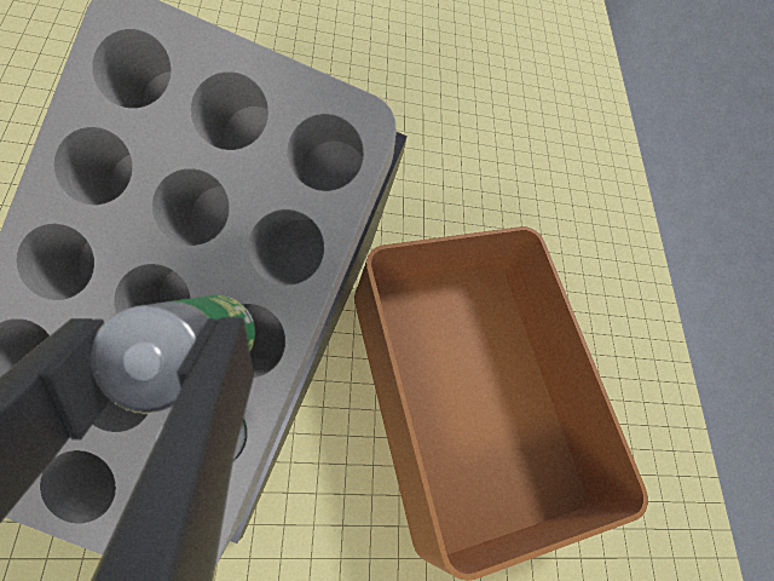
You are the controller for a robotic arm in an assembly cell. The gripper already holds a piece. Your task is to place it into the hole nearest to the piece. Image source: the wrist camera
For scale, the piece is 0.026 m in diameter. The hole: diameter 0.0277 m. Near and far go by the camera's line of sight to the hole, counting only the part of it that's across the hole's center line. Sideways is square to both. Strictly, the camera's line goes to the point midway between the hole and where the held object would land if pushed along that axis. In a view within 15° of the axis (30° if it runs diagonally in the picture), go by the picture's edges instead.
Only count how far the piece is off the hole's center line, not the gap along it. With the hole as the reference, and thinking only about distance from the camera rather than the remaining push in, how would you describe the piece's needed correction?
Closer to the camera
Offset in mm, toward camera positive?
-5 mm
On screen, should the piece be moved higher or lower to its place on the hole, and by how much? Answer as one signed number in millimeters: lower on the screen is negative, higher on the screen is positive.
-7 mm
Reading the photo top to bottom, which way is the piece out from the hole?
Toward the top
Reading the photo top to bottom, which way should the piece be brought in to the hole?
Toward the bottom
